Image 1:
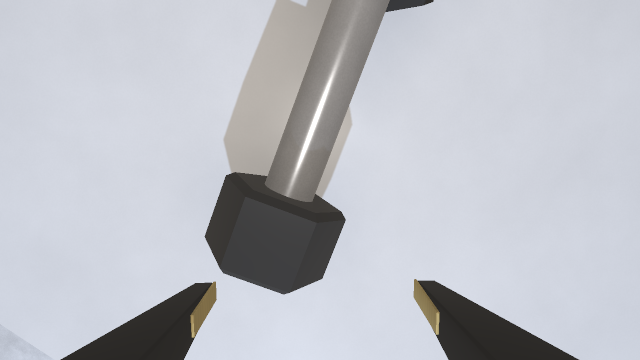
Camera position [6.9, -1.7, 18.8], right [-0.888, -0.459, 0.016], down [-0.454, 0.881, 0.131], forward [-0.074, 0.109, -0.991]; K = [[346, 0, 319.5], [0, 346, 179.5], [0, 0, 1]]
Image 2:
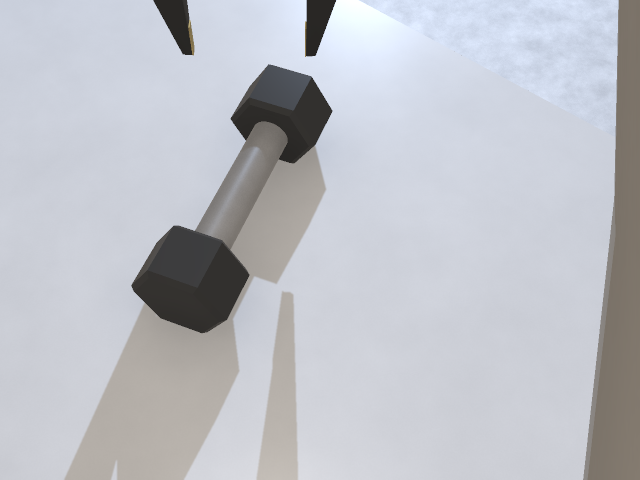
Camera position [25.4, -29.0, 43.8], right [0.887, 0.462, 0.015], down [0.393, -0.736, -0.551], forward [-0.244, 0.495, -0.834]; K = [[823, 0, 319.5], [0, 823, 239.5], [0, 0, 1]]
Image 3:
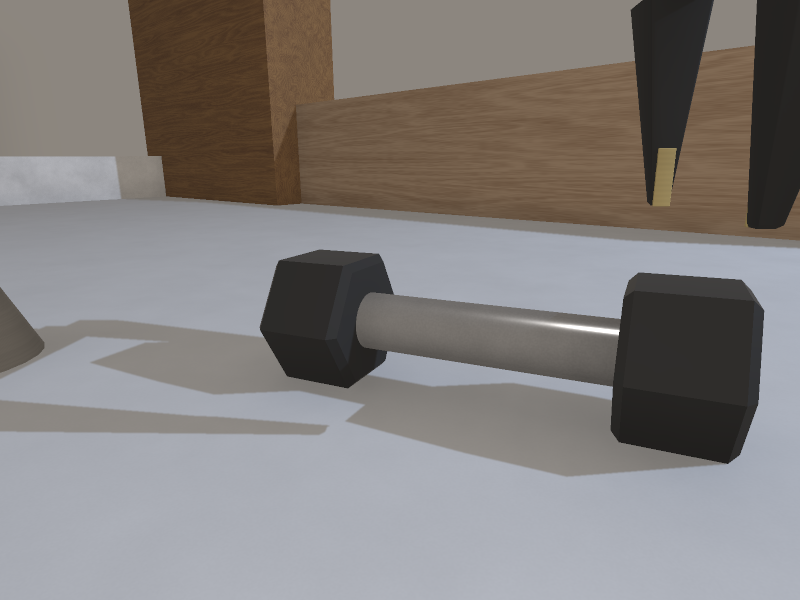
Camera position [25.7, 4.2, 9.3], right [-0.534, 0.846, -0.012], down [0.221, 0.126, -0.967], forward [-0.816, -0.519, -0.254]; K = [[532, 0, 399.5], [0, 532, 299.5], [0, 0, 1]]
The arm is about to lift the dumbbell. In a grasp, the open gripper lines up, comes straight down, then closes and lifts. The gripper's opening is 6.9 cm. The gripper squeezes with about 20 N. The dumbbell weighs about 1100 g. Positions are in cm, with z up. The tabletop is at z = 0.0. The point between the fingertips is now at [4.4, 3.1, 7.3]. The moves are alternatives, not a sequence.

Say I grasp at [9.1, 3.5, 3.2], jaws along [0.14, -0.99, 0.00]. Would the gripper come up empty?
Yes

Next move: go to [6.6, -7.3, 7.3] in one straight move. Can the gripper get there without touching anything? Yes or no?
Yes

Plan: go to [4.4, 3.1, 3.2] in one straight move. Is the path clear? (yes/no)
no

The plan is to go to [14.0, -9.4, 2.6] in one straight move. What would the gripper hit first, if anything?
The dumbbell

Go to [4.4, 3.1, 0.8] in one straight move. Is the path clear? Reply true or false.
false
